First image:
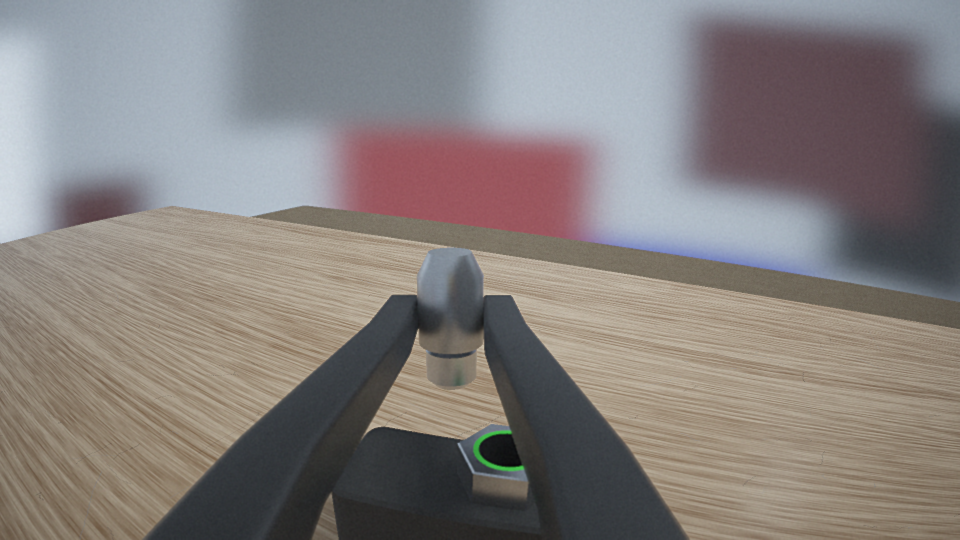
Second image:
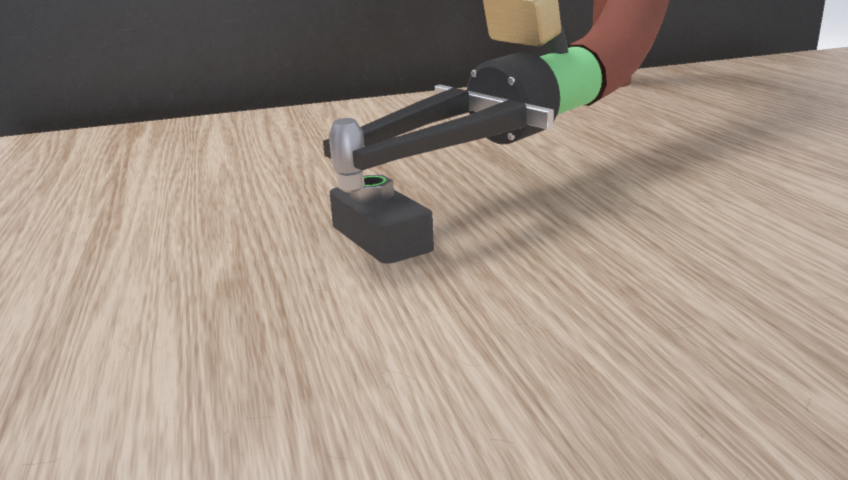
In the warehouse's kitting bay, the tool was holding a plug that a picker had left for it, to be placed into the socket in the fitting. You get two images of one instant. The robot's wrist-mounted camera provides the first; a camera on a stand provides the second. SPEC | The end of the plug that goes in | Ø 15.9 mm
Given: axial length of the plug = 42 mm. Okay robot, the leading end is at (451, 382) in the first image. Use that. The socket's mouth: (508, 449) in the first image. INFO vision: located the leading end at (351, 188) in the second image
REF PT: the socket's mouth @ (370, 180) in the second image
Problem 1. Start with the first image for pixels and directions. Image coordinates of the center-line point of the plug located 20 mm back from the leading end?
(450, 323)
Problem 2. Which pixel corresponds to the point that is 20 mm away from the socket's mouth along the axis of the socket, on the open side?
(513, 387)
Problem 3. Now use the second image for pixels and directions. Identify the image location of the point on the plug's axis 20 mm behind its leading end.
(348, 157)
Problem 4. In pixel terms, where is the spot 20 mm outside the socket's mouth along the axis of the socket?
(368, 151)
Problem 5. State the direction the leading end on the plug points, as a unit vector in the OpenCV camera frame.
[0.05, 0.89, 0.45]
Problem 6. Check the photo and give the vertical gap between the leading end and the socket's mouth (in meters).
0.0060
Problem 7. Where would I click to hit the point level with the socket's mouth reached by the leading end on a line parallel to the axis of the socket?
(352, 198)
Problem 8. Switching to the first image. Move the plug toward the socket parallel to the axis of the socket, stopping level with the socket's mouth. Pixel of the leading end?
(451, 398)
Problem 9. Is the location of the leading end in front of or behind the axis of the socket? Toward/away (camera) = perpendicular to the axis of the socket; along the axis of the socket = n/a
Behind
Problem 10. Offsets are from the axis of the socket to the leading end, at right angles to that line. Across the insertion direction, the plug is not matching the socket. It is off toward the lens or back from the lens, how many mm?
Back from the lens, 27.4 mm.
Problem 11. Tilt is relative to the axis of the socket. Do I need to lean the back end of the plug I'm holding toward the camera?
Yes.
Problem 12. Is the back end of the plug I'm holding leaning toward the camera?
No.
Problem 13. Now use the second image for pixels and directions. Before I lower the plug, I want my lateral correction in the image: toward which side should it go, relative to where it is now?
The right.
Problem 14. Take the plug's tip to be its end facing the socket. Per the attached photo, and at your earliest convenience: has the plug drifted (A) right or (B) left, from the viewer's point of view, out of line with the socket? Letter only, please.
B
